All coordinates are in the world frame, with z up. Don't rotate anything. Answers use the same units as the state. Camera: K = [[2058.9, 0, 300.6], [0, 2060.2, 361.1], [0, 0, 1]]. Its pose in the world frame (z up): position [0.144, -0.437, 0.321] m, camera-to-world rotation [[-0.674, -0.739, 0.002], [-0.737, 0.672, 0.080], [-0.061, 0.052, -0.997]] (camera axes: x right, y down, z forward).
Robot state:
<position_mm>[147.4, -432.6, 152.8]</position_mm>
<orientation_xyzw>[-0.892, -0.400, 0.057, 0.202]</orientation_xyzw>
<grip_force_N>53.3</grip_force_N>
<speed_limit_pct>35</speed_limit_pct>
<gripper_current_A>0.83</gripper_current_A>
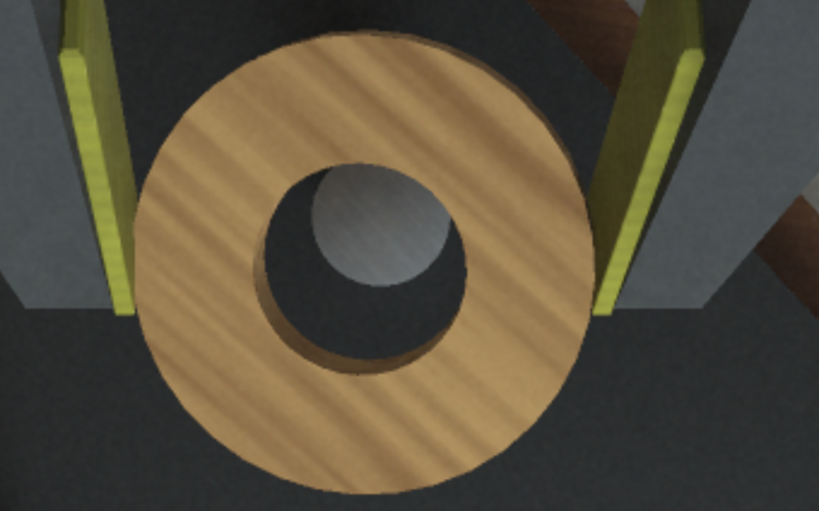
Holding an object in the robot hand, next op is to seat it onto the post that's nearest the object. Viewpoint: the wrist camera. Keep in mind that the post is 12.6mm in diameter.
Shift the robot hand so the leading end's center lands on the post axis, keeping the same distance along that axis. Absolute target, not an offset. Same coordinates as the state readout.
[149.7, -435.6, 152.8]
